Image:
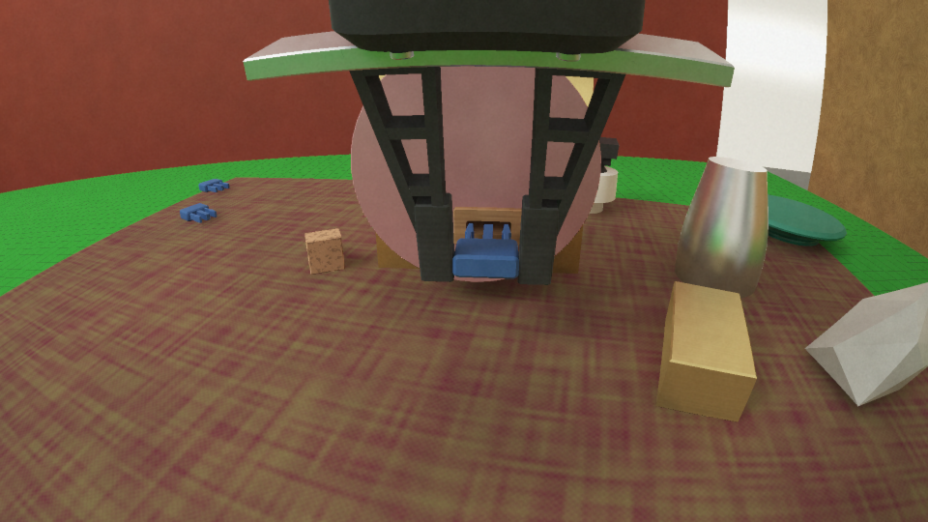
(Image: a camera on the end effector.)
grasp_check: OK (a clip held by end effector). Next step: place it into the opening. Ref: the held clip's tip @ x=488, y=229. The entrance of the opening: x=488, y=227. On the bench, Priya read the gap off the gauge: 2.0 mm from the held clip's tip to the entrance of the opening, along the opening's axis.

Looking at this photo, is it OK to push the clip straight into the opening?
Yes. It's lined up and straight, so guide it straight in.
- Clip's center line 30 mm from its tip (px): x=486, y=262
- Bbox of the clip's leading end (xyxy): [468, 223, 508, 236]
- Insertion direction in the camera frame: [0.08, -0.42, 0.91]
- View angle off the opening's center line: 20.4°
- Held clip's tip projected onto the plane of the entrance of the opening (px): x=488, y=227
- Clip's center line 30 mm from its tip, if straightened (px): x=486, y=262
